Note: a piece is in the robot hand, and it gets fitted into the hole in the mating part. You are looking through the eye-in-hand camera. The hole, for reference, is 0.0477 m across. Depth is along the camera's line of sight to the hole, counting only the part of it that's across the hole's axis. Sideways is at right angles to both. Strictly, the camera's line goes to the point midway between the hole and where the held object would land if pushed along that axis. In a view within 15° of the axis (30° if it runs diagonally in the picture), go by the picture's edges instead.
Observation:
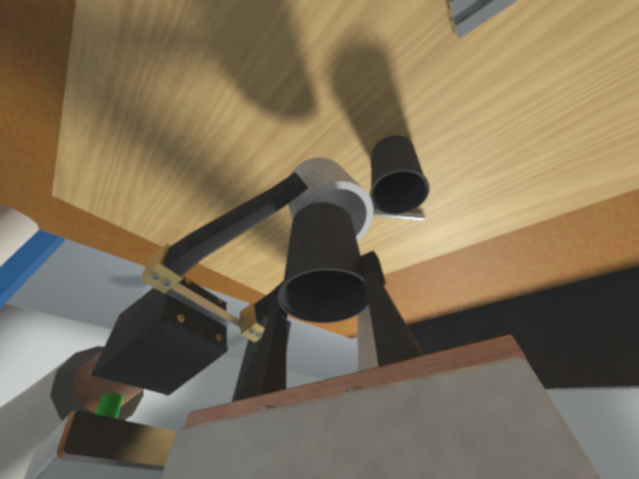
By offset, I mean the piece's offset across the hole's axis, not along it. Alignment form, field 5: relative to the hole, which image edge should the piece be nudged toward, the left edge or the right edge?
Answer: Right edge
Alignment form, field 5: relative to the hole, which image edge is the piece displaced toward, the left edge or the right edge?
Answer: Left edge
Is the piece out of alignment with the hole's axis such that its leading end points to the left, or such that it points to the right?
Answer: Right
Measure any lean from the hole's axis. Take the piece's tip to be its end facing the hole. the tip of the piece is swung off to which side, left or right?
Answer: right
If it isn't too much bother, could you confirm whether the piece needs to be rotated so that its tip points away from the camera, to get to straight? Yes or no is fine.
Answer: Yes
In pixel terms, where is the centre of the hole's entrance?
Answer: [335, 220]
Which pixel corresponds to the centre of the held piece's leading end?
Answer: [322, 227]
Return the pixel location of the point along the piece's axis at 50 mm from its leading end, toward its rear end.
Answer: [325, 288]
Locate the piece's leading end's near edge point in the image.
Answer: [308, 204]
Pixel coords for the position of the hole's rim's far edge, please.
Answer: [346, 243]
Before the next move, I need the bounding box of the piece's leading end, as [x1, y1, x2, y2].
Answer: [291, 202, 352, 249]
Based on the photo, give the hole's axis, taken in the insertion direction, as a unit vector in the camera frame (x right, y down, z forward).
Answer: [-0.24, -0.56, 0.80]
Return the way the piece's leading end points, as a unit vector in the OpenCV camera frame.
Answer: [-0.02, -0.67, 0.74]
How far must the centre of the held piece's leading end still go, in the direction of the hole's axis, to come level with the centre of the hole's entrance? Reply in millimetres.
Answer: 5 mm
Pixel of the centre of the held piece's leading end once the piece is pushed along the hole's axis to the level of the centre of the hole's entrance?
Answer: [320, 223]
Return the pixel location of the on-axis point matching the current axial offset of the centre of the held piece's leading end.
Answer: [337, 224]
